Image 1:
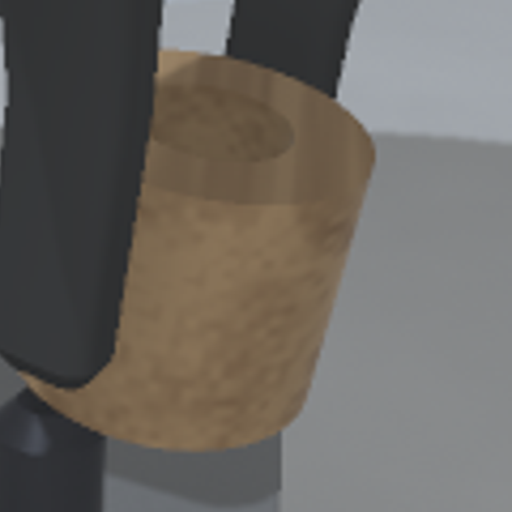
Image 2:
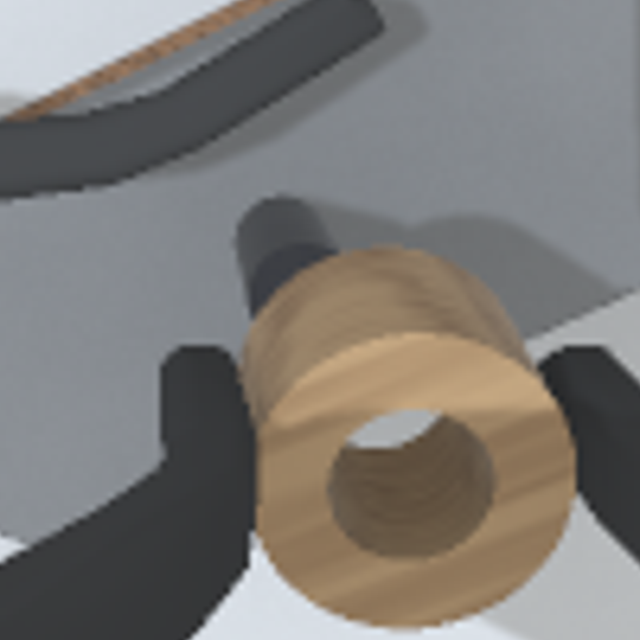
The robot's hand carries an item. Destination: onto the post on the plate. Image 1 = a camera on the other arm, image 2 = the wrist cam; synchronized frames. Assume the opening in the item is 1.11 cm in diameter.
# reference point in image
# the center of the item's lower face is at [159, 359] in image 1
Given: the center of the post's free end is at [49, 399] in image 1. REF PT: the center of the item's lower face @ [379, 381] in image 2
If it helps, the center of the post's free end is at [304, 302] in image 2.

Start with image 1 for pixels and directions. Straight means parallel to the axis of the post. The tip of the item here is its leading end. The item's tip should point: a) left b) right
b
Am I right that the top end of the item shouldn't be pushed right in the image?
Yes
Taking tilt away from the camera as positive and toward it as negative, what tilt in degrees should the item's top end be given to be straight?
+4°
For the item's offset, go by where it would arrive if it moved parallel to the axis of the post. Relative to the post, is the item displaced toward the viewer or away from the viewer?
Away from the viewer
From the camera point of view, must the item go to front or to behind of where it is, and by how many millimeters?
To front, 2.0 mm
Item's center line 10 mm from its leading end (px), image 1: [185, 239]
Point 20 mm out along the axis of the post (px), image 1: [56, 136]
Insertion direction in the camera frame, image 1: [-0.05, 0.84, 0.54]
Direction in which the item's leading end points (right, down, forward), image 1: [-0.16, 0.79, 0.59]
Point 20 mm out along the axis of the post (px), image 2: [327, 362]
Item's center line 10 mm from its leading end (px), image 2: [394, 433]
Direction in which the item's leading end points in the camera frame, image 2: [0.05, -0.37, 0.93]
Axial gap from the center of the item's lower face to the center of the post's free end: 2.5 mm
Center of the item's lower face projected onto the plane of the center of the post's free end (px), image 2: [375, 374]
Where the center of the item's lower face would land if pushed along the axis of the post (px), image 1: [157, 390]
